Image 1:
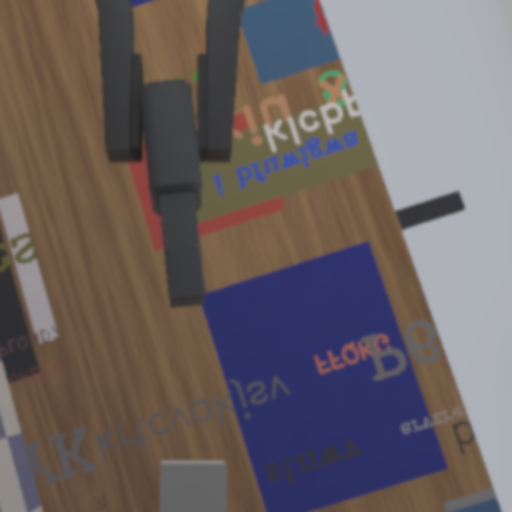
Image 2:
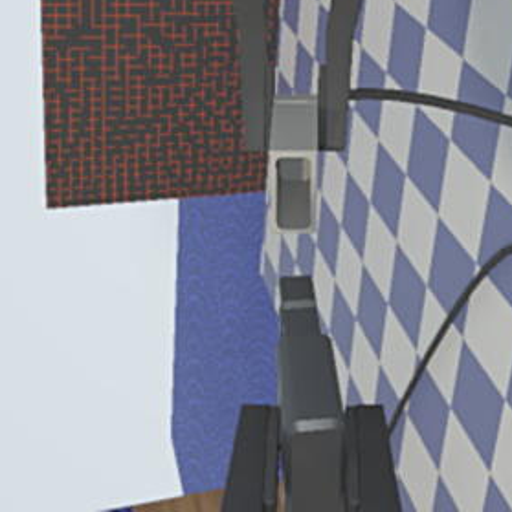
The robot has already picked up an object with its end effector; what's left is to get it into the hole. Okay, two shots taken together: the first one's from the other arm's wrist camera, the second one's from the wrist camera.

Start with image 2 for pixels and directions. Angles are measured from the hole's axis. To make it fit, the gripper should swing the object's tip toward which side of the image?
Right
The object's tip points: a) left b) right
a
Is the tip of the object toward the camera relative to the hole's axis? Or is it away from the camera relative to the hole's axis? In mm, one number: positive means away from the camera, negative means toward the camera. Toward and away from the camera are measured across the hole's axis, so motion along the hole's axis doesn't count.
+5.9
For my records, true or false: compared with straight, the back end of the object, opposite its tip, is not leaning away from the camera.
True
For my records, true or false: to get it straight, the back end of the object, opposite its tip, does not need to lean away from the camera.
False
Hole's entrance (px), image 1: (193, 462)
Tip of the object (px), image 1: (187, 301)
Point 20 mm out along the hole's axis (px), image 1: (193, 341)
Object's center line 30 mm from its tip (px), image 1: (170, 141)
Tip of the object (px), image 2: (295, 310)
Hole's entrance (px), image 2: (293, 194)
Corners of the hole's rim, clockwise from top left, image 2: (275, 157), (311, 157), (310, 229), (276, 229)
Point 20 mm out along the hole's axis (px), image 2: (290, 257)
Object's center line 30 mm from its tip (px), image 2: (310, 435)
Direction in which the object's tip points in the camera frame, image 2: [-0.12, -0.43, 0.89]
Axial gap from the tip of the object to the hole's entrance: 28.1 mm
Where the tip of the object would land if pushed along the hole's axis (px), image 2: (298, 216)
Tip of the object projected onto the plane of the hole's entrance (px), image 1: (186, 463)
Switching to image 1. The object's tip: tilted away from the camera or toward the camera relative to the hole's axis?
Away
